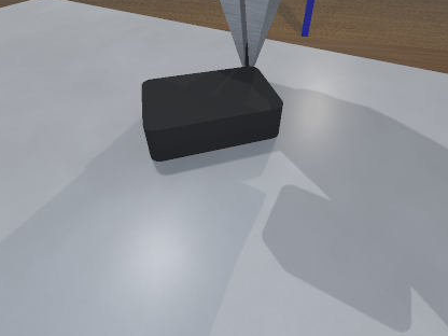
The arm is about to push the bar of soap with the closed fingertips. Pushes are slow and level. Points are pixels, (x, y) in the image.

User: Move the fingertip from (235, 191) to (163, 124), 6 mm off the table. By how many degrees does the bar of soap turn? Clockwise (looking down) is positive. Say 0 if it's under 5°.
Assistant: 36
